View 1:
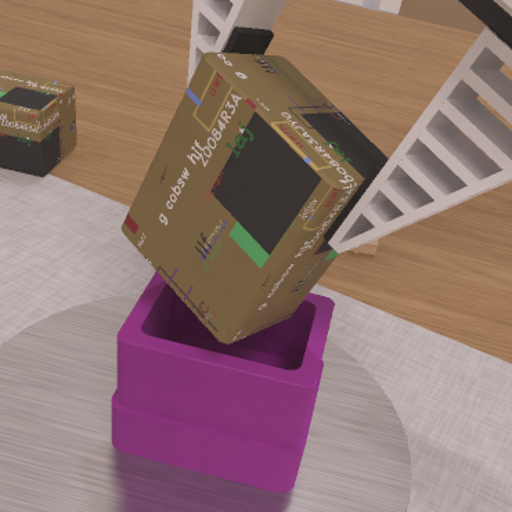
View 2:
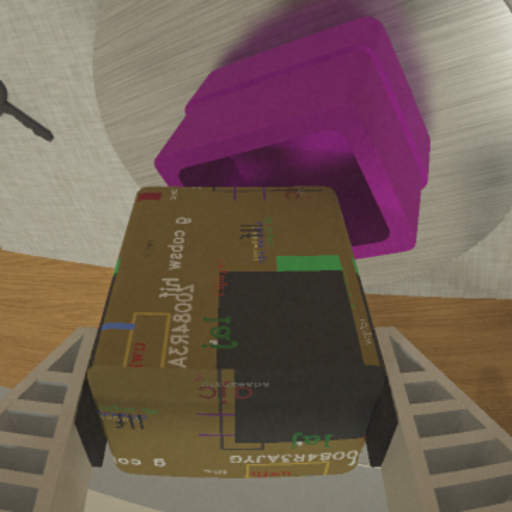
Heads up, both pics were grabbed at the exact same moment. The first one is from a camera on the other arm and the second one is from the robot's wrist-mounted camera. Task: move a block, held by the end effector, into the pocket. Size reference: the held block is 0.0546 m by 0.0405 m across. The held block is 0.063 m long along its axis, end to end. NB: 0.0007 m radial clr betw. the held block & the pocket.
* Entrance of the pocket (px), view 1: (232, 317)
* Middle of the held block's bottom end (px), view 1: (208, 273)
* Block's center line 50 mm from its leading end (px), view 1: (283, 153)
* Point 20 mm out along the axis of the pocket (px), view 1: (239, 269)
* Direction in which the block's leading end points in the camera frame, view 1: [-0.48, 0.59, 0.65]
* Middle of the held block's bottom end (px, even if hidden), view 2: (236, 245)
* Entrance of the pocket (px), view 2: (281, 205)
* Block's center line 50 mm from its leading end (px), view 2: (236, 383)
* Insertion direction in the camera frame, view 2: [0.32, -0.58, 0.75]
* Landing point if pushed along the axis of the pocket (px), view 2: (251, 210)
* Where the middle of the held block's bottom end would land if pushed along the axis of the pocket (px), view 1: (204, 309)
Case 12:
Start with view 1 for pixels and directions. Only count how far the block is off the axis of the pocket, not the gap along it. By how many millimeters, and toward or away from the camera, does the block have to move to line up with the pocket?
2.3 mm toward the camera.
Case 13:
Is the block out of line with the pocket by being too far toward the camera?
No
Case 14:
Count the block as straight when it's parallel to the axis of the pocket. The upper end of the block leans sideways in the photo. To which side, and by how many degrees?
Right, 21°
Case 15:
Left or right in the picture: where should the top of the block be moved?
Left
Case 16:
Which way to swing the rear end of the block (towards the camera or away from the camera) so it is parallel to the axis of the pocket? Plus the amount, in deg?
Away, 3°
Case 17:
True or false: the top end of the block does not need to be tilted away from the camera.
False
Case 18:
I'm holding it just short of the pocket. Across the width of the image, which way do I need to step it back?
To the right.
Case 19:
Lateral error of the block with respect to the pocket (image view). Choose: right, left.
Left
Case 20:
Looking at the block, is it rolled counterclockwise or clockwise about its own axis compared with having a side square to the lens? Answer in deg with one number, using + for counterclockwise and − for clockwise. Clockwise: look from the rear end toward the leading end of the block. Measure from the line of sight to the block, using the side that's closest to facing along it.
-26
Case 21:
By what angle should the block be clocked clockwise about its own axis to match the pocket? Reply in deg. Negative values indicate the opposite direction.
-28
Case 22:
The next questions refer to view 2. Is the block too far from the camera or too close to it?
Too far from the camera, by 7.0 mm.
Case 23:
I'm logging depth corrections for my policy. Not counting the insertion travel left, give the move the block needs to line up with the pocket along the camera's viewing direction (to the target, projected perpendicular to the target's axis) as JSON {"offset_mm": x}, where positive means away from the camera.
{"offset_mm": -7.0}
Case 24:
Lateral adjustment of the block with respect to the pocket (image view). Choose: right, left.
Right
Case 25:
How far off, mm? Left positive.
7.8 mm
